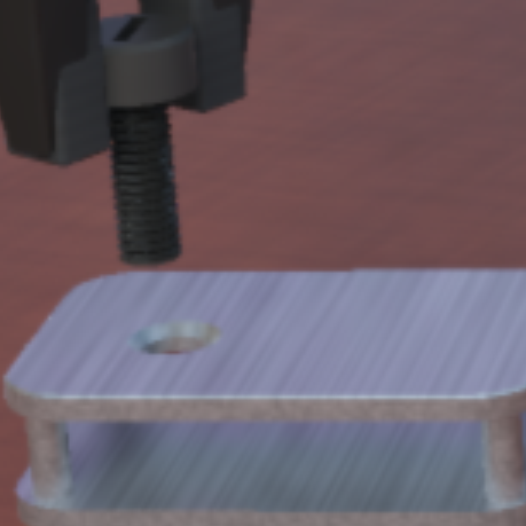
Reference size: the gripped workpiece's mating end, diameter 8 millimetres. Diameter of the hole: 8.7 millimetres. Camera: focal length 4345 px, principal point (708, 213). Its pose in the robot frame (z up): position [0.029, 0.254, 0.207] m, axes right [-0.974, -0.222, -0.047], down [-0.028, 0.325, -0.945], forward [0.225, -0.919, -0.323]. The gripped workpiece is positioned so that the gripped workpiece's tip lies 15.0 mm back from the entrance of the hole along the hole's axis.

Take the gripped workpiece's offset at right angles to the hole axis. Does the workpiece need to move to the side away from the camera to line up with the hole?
Yes

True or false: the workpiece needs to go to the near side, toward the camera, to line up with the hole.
False

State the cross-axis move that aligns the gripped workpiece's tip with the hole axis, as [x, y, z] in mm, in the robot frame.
[2.4, -11.7, 0.0]
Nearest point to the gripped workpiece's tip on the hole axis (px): (164, 224)
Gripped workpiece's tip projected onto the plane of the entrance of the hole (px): (161, 371)
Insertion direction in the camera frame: [0.05, 0.95, 0.32]

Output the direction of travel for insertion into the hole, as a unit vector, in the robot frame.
[0.00, 0.00, -1.00]
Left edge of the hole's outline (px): (140, 340)
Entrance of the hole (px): (174, 337)

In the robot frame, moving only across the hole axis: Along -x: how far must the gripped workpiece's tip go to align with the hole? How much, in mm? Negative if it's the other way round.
-2.4

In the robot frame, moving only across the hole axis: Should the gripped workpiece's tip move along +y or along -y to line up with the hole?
-y

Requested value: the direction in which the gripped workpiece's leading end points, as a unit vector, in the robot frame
[0.00, 0.00, -1.00]
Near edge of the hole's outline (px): (176, 349)
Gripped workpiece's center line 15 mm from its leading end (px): (139, 140)

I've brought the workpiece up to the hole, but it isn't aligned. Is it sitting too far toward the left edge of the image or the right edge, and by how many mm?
The left edge, 2.0 mm
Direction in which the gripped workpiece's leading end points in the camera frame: [0.05, 0.95, 0.32]
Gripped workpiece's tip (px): (150, 256)
